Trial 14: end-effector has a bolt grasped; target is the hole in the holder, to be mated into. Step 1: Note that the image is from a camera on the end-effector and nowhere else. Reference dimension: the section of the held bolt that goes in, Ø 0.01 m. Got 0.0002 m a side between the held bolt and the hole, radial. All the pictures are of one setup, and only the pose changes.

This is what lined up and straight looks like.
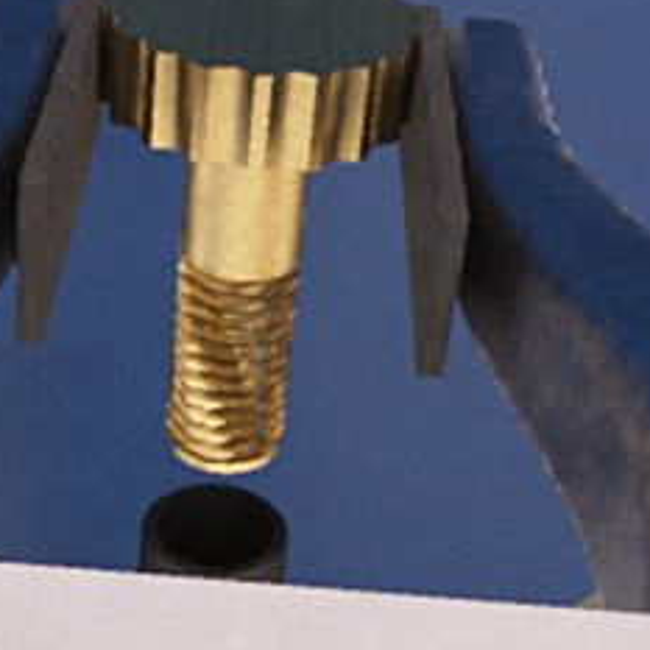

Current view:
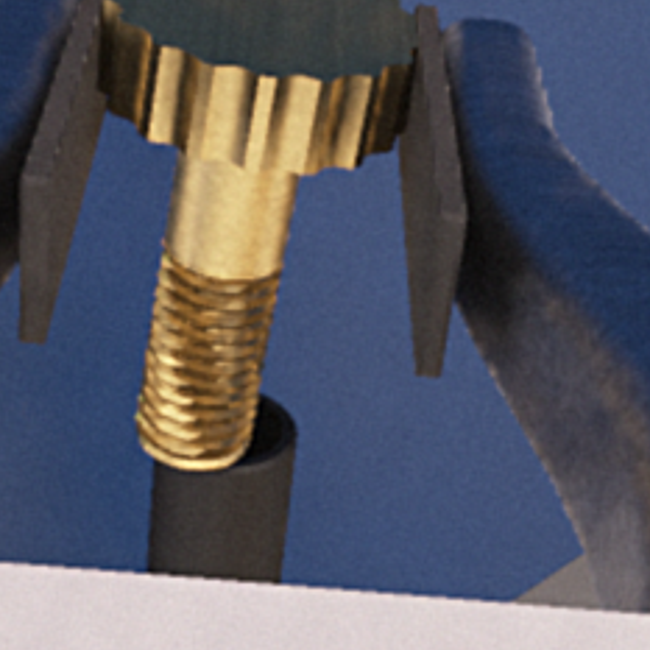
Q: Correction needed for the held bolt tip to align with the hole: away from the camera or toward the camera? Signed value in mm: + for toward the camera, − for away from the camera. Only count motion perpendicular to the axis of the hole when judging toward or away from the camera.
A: -9.1

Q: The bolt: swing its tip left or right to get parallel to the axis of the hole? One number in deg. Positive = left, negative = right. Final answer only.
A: -4

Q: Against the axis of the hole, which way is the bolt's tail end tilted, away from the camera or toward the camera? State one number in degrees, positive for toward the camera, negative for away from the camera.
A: 0
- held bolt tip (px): (191, 435)

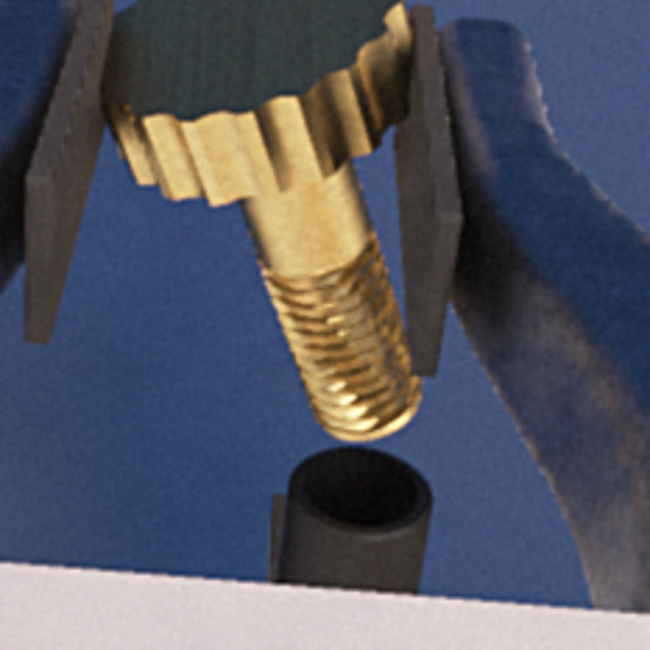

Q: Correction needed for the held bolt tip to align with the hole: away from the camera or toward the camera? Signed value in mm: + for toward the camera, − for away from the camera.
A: 1.5

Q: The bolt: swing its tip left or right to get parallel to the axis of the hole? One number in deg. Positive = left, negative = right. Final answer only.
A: 19

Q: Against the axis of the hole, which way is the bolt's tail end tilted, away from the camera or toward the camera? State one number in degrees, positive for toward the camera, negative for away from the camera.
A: 11
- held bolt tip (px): (368, 402)

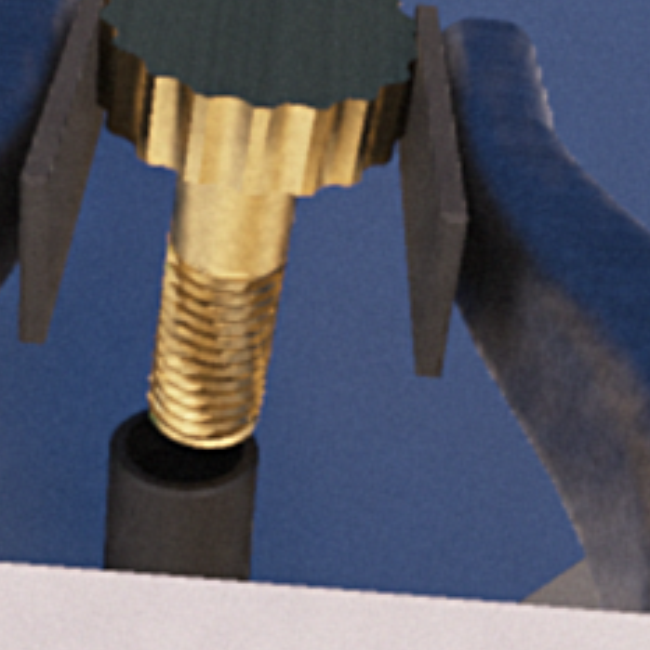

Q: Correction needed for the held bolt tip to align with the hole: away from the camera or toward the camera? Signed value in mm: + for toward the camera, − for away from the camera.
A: 2.8

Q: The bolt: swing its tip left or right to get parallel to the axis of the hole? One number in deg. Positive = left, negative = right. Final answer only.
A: -3

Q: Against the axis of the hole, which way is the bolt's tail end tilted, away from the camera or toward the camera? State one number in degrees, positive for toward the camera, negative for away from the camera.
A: 7
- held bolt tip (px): (203, 410)

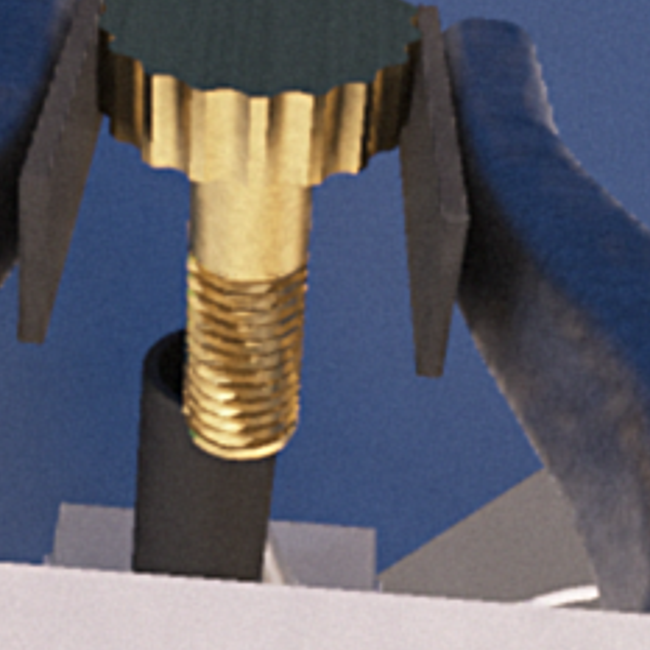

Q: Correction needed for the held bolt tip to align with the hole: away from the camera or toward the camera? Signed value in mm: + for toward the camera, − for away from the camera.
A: -7.4

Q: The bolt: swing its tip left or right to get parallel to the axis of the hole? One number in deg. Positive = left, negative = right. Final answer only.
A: 2

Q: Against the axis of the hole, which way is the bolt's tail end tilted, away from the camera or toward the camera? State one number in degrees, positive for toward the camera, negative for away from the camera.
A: 0
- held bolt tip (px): (240, 422)

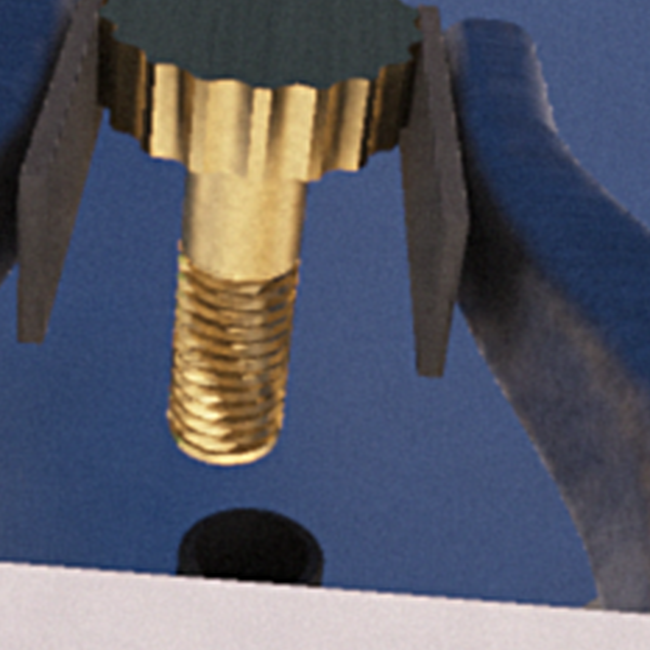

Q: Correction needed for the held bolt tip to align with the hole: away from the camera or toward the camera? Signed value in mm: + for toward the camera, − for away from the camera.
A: 1.9

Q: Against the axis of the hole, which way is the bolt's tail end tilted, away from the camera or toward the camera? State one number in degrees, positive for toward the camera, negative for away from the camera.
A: 3
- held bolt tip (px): (224, 428)

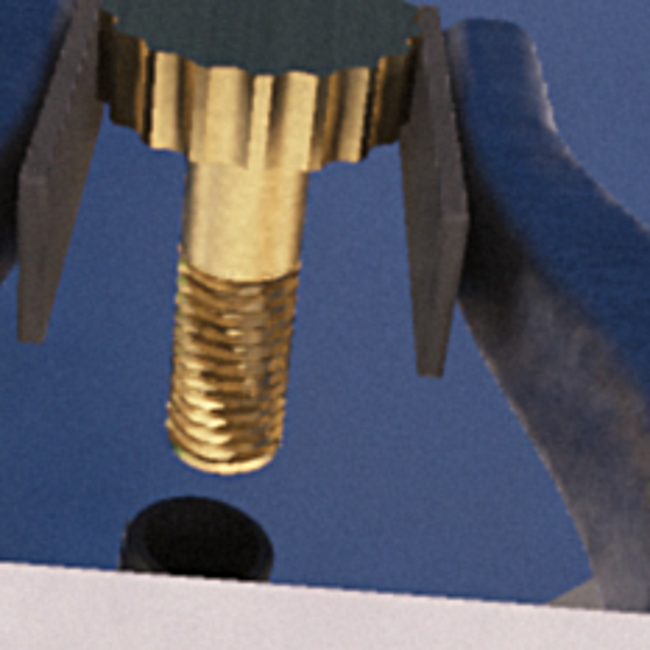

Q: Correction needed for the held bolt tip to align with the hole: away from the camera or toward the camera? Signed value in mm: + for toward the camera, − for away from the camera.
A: 1.6

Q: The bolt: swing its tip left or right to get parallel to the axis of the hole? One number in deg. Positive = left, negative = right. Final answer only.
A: 6

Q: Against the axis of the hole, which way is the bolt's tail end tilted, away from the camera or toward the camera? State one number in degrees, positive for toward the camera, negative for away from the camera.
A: 1
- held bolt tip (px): (223, 439)

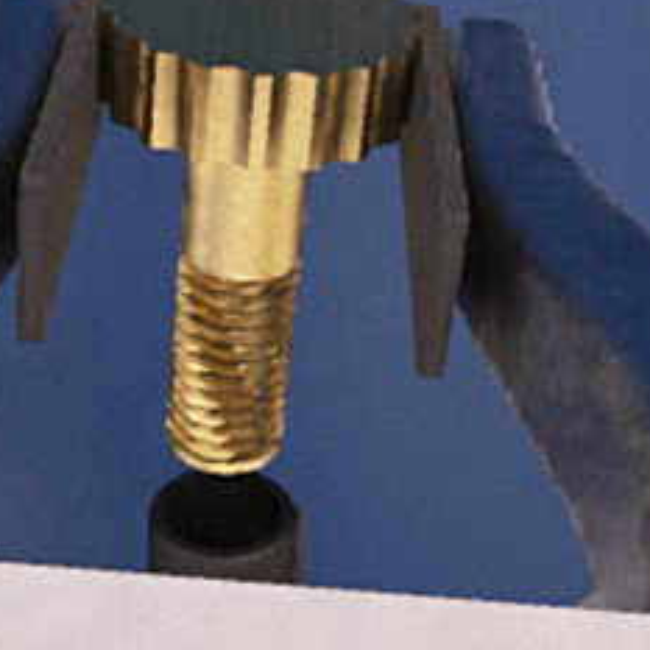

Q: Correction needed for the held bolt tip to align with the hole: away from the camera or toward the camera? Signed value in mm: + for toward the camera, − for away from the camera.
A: -0.1

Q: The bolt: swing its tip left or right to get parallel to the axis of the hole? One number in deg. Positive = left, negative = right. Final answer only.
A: -3

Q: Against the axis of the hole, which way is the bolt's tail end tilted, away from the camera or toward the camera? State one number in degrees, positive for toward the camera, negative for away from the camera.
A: -1
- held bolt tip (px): (223, 439)
